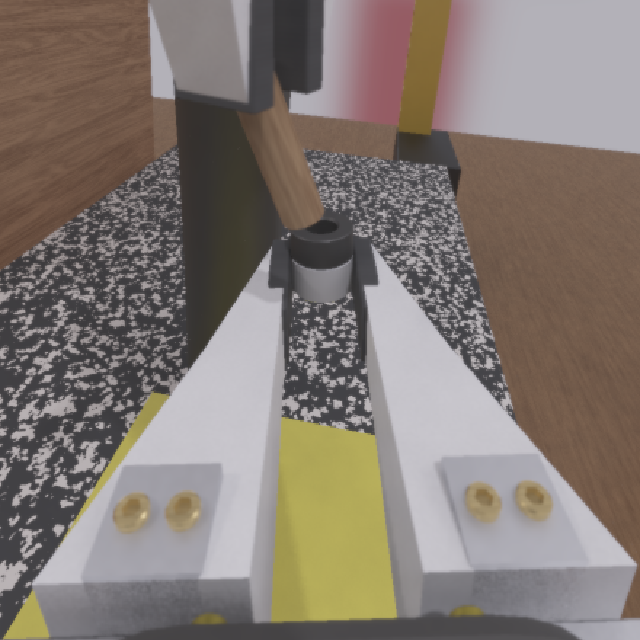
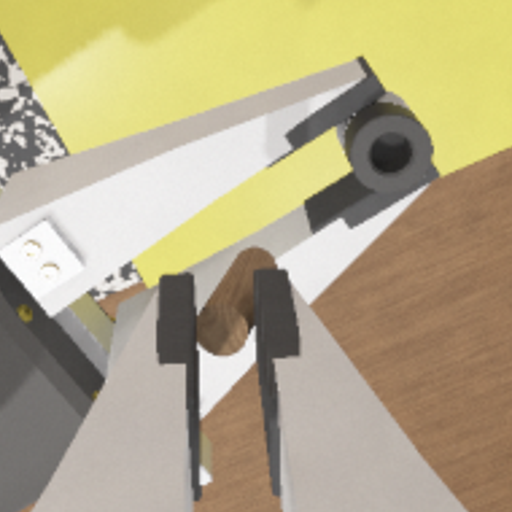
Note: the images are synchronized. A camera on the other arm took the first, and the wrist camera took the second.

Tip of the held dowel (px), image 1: [303, 215]
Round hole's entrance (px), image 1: [321, 224]
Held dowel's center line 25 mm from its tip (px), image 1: [268, 124]
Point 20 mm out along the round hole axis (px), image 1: [320, 170]
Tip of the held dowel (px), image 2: [255, 268]
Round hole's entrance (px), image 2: [391, 154]
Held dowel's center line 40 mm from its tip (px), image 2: [221, 329]
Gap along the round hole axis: 24.9 mm
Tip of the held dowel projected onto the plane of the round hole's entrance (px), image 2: [248, 223]
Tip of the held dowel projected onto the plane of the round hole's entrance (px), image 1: [305, 302]
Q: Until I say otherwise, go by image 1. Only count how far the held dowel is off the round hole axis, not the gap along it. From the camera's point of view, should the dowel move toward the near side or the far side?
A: Toward the far side.
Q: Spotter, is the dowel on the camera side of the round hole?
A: Yes
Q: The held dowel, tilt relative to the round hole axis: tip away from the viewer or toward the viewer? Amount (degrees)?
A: Away, 5 deg
